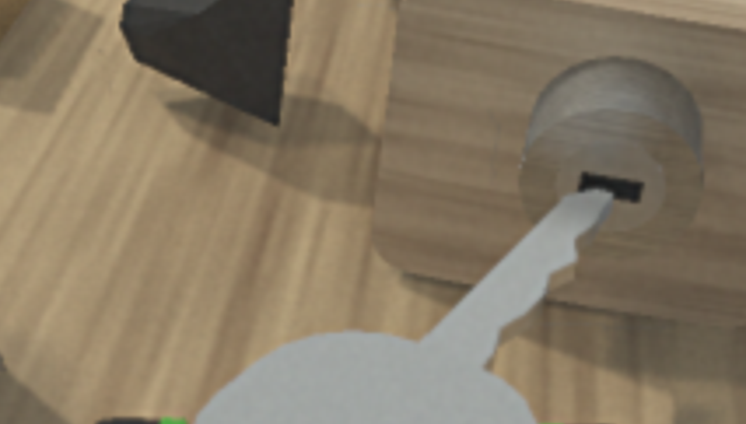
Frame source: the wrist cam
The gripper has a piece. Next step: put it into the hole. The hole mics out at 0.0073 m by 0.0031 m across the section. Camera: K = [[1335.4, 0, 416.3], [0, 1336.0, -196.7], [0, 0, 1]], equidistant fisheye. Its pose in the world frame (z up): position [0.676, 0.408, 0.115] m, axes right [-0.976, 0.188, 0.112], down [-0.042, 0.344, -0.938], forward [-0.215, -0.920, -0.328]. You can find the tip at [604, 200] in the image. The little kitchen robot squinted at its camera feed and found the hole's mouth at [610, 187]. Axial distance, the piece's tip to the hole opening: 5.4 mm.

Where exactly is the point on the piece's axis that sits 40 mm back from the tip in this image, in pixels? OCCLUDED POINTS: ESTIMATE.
[410, 405]
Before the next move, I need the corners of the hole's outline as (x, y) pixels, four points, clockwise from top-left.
[581, 171], [644, 181], [639, 203], [576, 193]
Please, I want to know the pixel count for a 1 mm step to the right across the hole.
8.8
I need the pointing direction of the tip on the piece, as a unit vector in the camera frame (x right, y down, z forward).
[0.53, -0.22, 0.82]
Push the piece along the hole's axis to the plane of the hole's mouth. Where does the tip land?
[606, 174]
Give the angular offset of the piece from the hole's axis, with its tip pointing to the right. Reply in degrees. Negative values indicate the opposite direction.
22
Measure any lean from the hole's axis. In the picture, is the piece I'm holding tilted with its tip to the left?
No
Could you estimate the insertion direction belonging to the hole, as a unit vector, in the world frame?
[-0.36, -0.93, 0.00]
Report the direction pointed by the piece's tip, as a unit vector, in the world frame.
[-0.68, -0.73, 0.00]
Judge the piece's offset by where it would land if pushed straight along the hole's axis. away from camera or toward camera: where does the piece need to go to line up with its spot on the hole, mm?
away from camera, 1.8 mm
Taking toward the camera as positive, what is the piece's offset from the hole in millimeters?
1.8 mm
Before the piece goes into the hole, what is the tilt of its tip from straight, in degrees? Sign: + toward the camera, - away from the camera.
-3°
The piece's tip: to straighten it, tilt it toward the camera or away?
Toward, by 3°.
